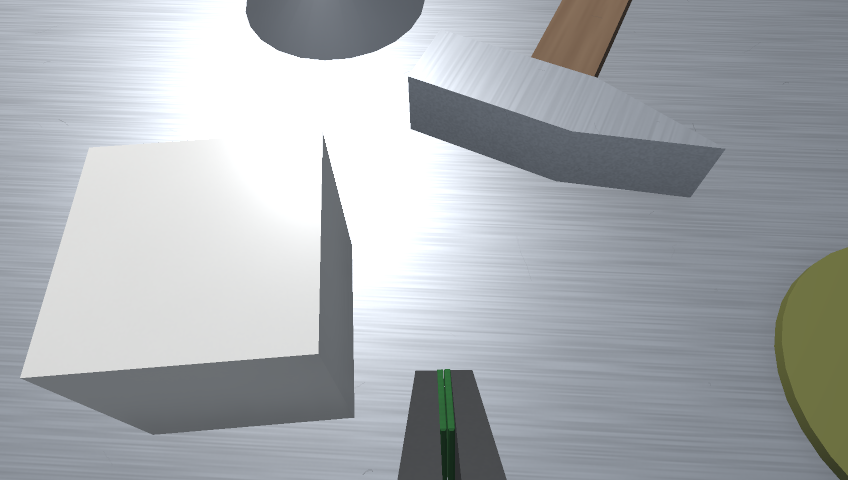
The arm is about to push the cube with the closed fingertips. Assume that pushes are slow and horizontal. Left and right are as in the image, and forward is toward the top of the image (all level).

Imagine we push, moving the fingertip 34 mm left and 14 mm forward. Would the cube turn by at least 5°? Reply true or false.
true
